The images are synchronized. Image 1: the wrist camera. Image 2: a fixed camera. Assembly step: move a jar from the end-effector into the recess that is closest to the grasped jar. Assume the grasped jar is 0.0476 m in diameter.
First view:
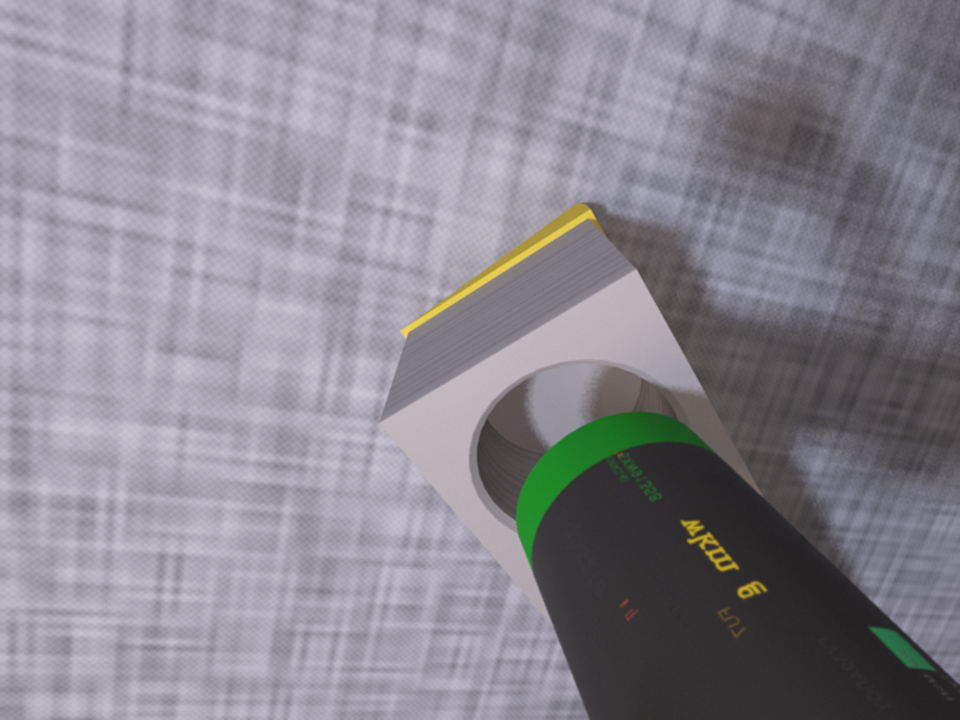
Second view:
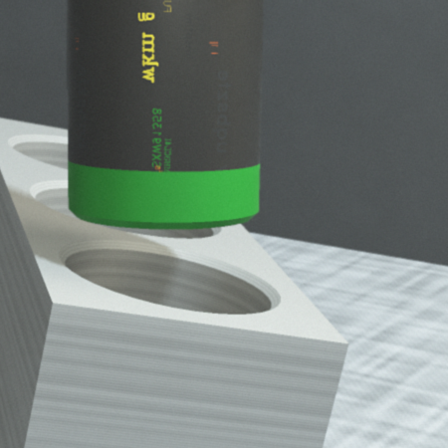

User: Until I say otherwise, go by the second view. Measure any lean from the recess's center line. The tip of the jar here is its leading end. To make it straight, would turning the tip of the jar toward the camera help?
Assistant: No

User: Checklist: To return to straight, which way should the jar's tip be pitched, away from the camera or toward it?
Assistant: The tip should be pitched 4° away from the camera.

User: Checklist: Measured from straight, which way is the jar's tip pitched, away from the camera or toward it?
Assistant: The tip is pitched 4° toward the camera.

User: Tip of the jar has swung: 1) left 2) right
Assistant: 2

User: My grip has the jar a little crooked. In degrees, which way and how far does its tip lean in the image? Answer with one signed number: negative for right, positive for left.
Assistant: -11°

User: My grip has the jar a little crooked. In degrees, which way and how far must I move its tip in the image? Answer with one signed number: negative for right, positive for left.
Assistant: 11°

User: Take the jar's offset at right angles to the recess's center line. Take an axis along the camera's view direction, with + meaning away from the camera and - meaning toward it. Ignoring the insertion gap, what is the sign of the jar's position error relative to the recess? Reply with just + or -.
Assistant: +

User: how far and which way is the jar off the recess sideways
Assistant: 4.8 mm left
